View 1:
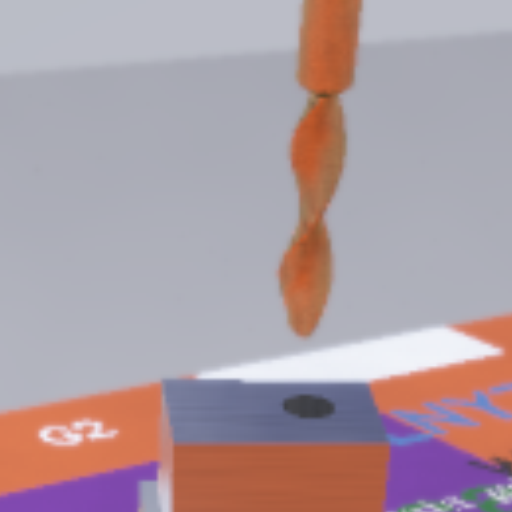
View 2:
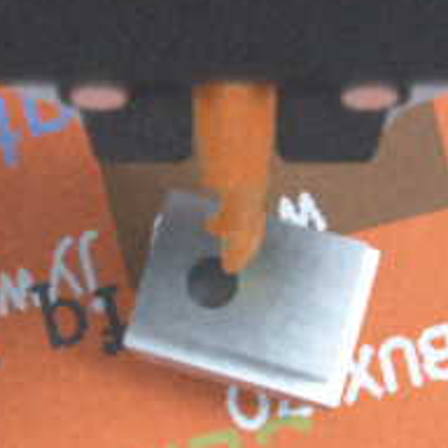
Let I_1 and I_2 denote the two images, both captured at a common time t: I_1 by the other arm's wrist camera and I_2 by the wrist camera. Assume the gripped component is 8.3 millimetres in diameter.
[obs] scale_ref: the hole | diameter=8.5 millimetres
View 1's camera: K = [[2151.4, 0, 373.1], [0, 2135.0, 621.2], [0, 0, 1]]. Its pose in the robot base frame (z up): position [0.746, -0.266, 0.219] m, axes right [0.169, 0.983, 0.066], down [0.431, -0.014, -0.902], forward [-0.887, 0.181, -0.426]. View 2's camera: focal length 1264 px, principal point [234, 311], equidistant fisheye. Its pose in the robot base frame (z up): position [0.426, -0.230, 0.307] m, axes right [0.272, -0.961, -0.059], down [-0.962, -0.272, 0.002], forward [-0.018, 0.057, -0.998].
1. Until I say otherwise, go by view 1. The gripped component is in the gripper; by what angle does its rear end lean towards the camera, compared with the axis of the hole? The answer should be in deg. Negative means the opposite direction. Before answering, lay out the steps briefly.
If it were straight, the gripped component would be seen about 66° from end-on
It's seen about 60° from end-on
Its rear end leans 66 - 60 = 6° closer to the camera, so its leading end points farther from the camera
So: 6

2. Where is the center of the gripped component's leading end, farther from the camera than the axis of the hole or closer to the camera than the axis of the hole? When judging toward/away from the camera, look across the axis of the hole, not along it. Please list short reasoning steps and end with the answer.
Leading end at [300, 324], hole at [308, 406]
Gap along the axis ≈ 16.2 mm
Pushed straight in, it lands at [293, 418]
Its miss has a component of 12.6 px closer to the camera
Scale that way ≈ 2.8 px/mm
Offset = 12.6 / 2.8 = 4.5 mm
So: Closer

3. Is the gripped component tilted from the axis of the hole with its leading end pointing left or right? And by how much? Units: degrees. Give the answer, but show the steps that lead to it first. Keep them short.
Leading end at [300, 324]
50 mm back along its center line: [331, 15]
If it were straight, that would be at [324, 1]
The difference has a component of 8.0 px right
At about 7.14 px/mm, that's 8.0 / 7.14 = 1.1 mm
Its rear end leans asin(1.1 / 50) = 1° that way, so its leading end points left
So: Left, 1°
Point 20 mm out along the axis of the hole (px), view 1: [317, 291]
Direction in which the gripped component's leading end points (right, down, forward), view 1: [-0.11, 0.78, 0.62]
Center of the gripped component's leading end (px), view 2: [234, 247]
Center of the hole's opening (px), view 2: [212, 282]
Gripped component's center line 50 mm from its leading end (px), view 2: [234, 125]
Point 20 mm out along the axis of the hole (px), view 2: [206, 264]
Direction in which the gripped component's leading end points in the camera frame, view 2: [0.00, 0.22, 0.98]
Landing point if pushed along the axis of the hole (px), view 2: [237, 263]

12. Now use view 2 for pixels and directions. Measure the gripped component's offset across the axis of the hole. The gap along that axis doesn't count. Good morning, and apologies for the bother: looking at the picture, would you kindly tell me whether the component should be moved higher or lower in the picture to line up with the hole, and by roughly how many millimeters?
Lower, by 3.1 mm

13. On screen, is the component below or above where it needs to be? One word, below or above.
above

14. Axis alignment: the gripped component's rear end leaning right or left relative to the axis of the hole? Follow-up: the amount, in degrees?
Right, 2°
